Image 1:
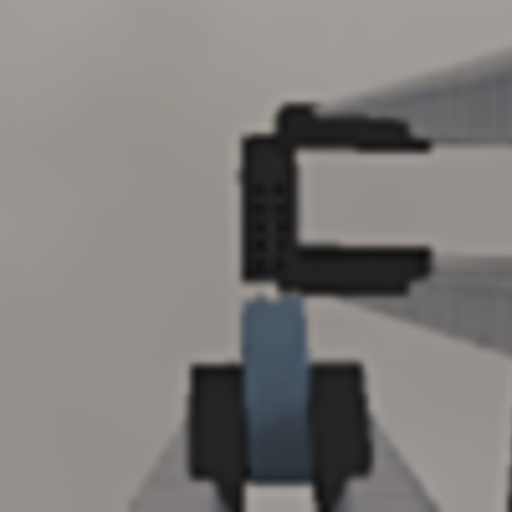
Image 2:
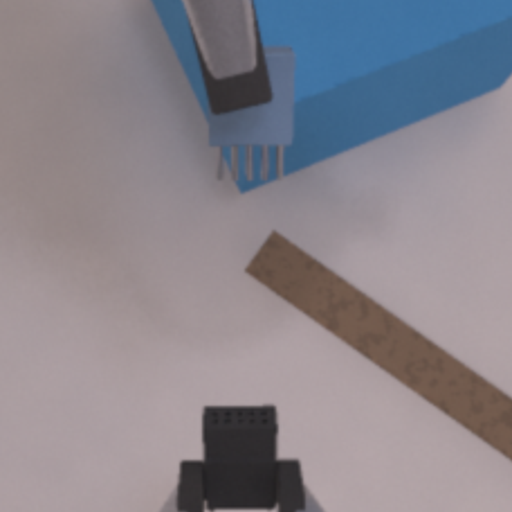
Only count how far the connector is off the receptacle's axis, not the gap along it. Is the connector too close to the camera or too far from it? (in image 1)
Too close
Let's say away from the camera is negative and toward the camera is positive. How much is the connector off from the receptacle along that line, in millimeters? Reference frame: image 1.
+1.9 mm
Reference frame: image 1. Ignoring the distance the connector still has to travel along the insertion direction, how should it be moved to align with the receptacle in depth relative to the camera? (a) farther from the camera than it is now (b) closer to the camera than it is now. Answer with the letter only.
a
